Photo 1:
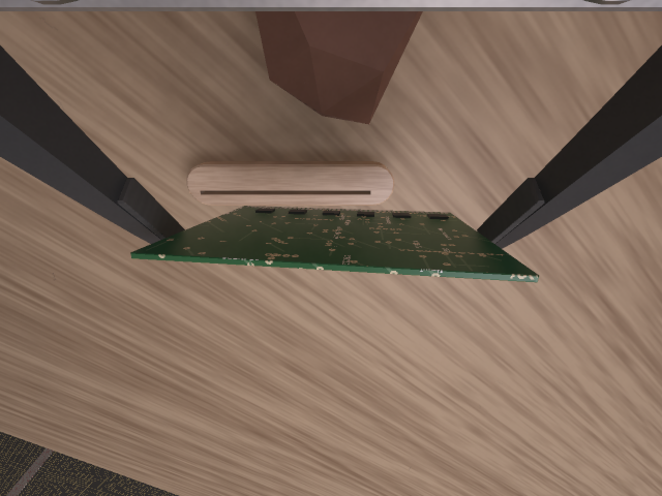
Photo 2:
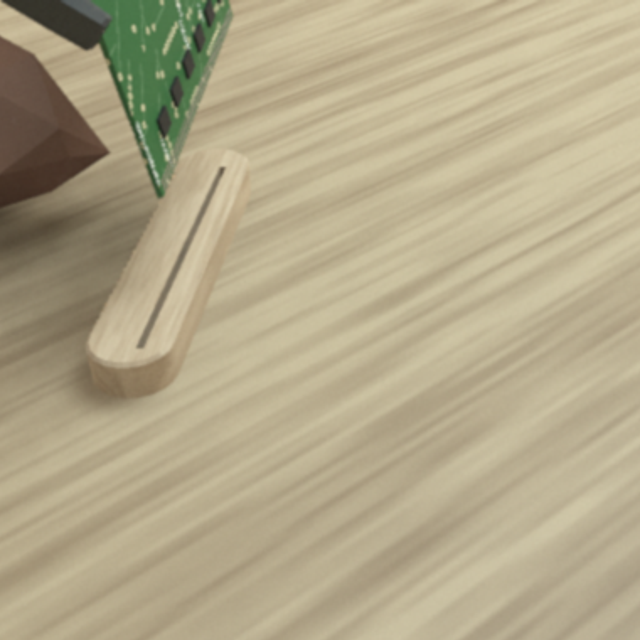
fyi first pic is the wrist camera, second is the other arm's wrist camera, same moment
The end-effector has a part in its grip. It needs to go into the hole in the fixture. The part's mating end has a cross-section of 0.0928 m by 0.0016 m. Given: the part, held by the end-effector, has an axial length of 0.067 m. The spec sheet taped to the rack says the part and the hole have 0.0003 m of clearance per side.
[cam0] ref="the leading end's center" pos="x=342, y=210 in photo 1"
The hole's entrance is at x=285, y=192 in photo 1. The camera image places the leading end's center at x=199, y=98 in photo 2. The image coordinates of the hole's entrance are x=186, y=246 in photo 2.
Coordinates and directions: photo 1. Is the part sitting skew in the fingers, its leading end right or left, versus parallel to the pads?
right
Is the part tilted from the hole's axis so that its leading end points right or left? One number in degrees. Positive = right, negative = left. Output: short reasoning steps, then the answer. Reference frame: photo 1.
Leading end at x=342, y=210
50 mm back along its center line: x=327, y=243
If it were straight, that would be at x=349, y=267
The difference has a component of 26.9 px left
At about 3.45 px/mm, that's 26.9 / 3.45 = 7.8 mm
Its back end leans asin(7.8 / 50) = 9° that way, so its leading end points right
=> 9
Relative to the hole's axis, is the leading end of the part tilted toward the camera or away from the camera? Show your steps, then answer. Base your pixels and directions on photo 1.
If it were straight, the part would be seen about 19° from end-on
It's seen about 12° from end-on
Its back end leans 19 - 12 = 7° toward the camera, so its leading end points away from the camera
=> away
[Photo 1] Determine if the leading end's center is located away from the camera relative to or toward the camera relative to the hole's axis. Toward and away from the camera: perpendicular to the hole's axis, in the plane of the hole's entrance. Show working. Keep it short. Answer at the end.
Photo 1: leading end at x=342, y=210, hole at x=285, y=192
Photo 2: leading end at x=199, y=98, hole at x=186, y=246
Let g be the gap along the axis, d the offset away from photo 1's camera, and s the offset to the right in photo 1
s ≈ 29.4 mm
In photo 1 it looks -5.6 mm out along the axis: 0.31 g + 0.91 d - 0.29 s = -5.6
In photo 2 it looks 40.3 mm out along the axis: 0.86 g - 0.27 d + 0.44 s = 40.3
Solving: g = 29.7 mm, d = -6.9 mm
=> toward
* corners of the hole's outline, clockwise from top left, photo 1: x=203, y=190, x=367, y=190, x=367, y=194, x=204, y=194
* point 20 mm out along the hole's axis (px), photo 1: x=279, y=203
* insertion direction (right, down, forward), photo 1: [0.00, -0.45, 0.89]
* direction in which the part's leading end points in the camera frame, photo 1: [0.13, -0.32, 0.94]
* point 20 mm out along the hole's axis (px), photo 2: x=177, y=182
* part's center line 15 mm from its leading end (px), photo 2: x=184, y=49
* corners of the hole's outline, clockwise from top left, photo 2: x=218, y=169, x=225, y=169, x=145, y=344, x=137, y=343
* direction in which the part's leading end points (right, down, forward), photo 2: [0.22, 0.67, 0.71]
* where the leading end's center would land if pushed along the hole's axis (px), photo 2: x=211, y=192
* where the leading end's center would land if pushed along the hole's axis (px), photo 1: x=340, y=192
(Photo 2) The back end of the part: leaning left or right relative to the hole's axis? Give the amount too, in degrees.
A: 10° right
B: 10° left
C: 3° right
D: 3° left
B
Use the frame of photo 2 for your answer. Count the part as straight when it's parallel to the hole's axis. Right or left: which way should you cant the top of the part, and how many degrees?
Right, 10 degrees
